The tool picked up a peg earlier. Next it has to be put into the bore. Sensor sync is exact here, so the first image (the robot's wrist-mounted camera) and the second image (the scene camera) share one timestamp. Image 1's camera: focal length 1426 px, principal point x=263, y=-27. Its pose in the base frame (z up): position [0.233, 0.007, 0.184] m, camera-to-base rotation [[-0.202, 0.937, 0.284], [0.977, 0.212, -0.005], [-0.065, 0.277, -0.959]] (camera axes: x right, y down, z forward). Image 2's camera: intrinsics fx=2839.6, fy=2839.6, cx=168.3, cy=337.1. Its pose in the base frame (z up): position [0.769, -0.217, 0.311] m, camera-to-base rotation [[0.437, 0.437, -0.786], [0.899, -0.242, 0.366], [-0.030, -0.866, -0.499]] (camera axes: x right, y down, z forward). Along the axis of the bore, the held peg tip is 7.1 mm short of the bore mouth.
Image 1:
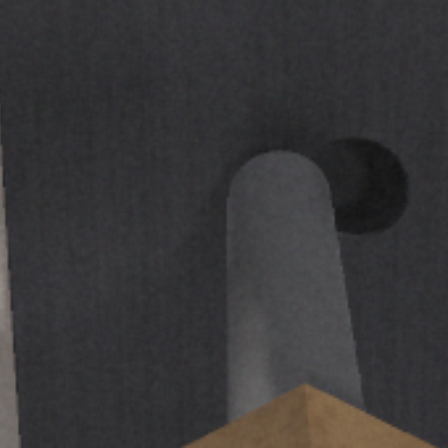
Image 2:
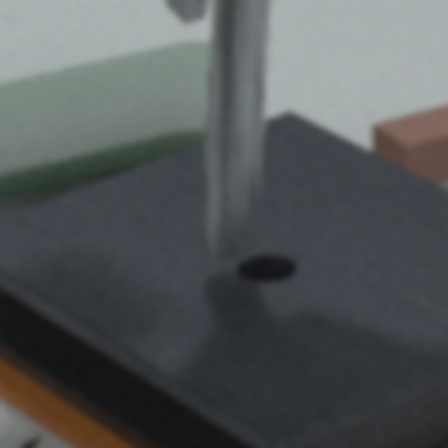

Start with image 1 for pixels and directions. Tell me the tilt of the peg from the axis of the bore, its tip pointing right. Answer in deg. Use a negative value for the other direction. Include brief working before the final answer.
Tip at x=279, y=198
30 mm back along its center line: x=289, y=332
If it were straight, that would be at x=262, y=332
The difference has a component of 27.1 px right
At about 10.52 px/mm, that's 27.1 / 10.52 = 2.6 mm
Its rear end leans asin(2.6 / 30) = 5° that way, so its tip points left
Final answer: -5
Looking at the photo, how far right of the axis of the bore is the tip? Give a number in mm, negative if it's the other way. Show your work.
Tip at x=279, y=198, bore at x=354, y=188
Gap along the axis ≈ 7.1 mm
Pushed straight in, it lands at x=282, y=172
Its miss has a component of 73.0 px left
Scale that way ≈ 8.34 px/mm
Offset = 73.0 / 8.34 = 8.8 mm
Final answer: -8.8
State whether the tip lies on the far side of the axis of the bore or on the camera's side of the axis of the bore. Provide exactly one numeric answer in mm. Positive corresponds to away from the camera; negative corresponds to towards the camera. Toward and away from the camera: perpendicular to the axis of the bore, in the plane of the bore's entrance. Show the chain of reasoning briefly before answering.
Image 1: tip at x=279, y=198, bore at x=354, y=188
Image 2: tip at x=229, y=248, bore at x=267, y=268
Let g be the gap along the axis, d the offset away from image 1's camera, and s the offset to the right in image 1
s ≈ -8.7 mm
In image 1 it looks 1.2 mm out along the axis: 0.42 g + 0.91 d + 0.06 s = 1.2
In image 2 it looks 4.3 mm out along the axis: 0.88 g - 0.39 d + 0.28 s = 4.3
Solving: g = 7.1 mm, d = -1.4 mm
Final answer: -1.4
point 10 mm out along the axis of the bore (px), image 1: x=354, y=225
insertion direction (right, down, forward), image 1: [0.06, -0.28, 0.96]
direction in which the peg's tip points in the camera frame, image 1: [-0.02, -0.27, 0.96]
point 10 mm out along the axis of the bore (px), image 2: x=266, y=225
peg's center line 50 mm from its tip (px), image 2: x=240, y=20
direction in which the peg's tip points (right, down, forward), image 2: [-0.04, 0.89, 0.45]
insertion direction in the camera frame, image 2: [0.03, 0.87, 0.50]
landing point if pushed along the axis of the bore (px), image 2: x=229, y=277
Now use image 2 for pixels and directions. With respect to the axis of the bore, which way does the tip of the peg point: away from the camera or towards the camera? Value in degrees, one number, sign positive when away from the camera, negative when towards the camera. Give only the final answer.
-3
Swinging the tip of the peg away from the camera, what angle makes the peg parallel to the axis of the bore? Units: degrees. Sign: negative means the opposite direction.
3
